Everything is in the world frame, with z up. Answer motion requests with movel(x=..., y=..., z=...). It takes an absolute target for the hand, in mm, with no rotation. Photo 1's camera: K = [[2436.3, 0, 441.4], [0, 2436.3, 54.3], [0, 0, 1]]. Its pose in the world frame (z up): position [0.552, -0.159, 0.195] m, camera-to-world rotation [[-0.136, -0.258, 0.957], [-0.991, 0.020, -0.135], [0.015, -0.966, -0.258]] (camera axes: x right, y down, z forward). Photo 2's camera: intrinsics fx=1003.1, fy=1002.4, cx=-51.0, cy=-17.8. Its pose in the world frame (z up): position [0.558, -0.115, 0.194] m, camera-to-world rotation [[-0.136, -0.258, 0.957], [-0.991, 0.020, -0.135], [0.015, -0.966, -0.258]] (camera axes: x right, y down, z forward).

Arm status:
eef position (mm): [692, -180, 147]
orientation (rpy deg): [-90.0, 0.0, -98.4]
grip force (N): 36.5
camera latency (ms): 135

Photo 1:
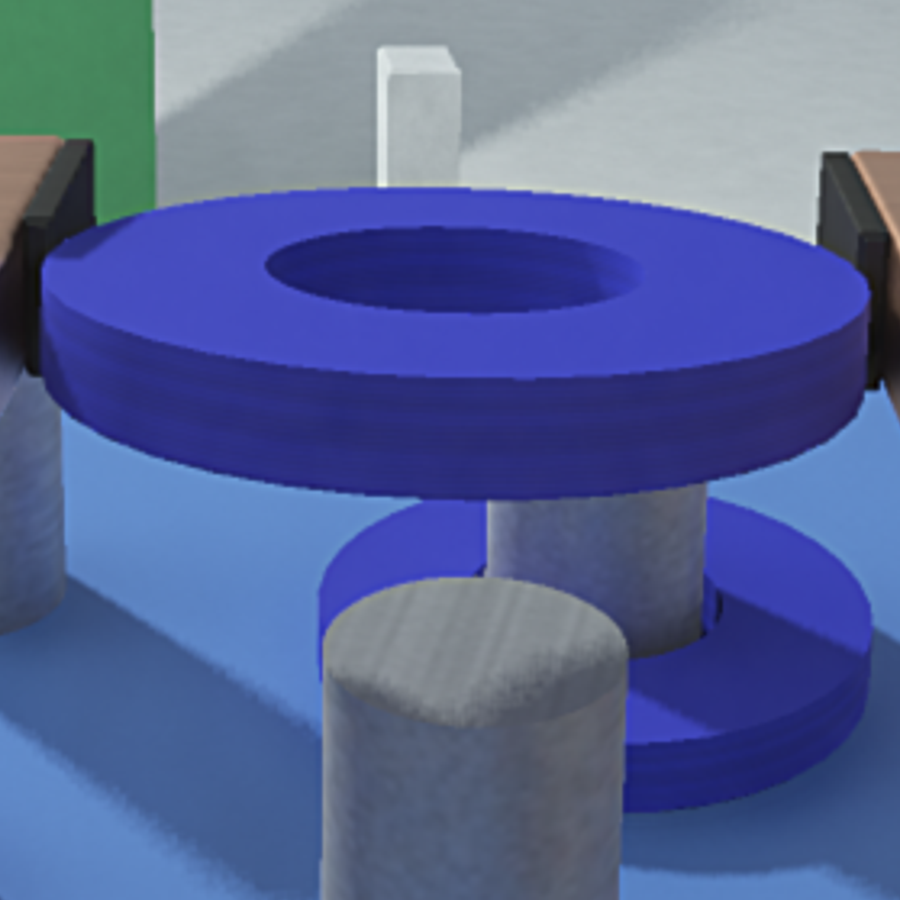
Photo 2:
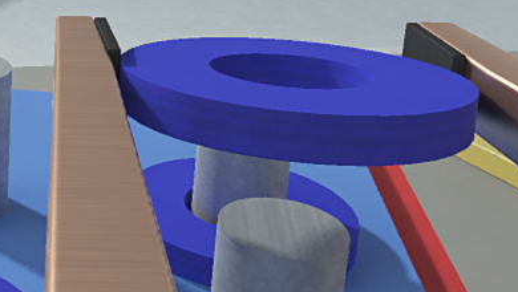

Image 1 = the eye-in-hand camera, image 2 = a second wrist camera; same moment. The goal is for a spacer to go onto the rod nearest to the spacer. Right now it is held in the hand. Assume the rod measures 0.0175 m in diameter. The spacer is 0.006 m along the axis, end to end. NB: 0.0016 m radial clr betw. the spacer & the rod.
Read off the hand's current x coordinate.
692 mm
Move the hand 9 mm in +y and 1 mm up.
movel(x=692, y=-171, z=148)
